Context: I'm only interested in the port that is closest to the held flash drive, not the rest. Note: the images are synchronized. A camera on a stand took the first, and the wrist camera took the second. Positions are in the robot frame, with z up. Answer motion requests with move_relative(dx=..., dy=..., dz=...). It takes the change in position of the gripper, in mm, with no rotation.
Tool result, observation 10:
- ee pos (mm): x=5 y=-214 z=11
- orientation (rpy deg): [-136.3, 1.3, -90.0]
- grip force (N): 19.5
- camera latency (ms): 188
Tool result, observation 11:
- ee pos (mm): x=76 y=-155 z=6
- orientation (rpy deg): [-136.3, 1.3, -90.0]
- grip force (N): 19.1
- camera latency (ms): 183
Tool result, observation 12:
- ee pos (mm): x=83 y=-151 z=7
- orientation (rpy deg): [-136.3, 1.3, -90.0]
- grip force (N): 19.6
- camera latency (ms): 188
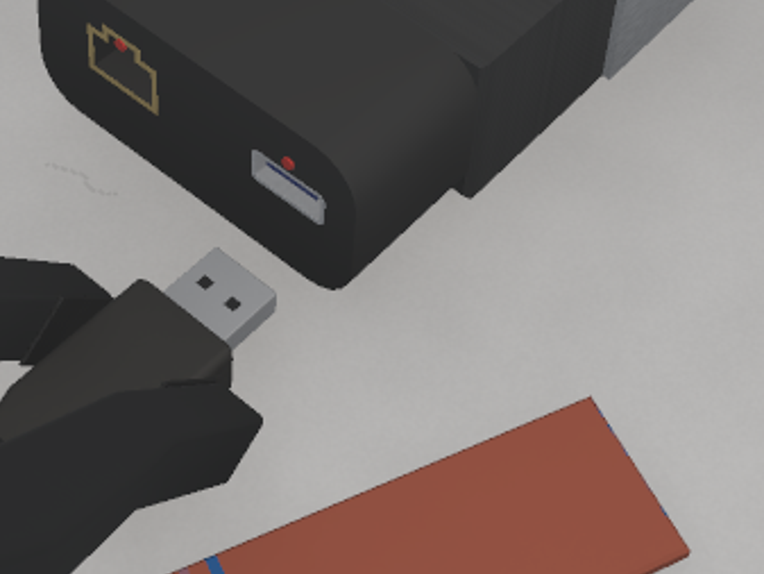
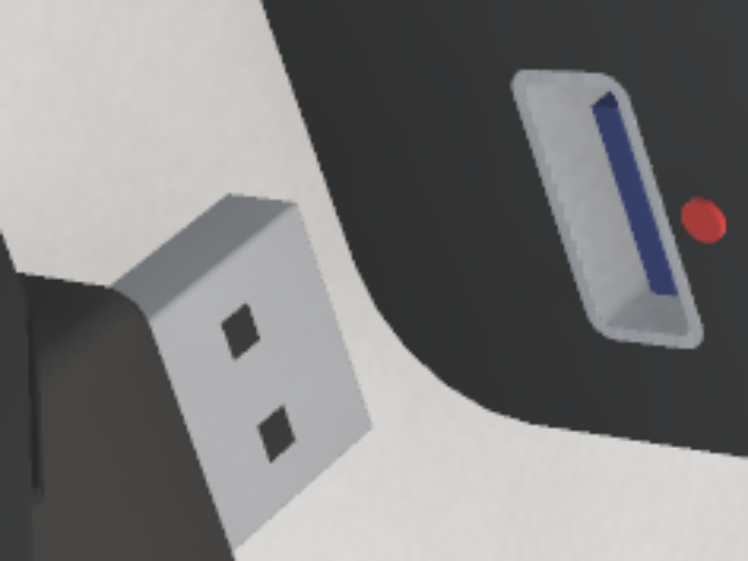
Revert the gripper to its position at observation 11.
move_relative(dx=-7, dy=-4, dz=-1)
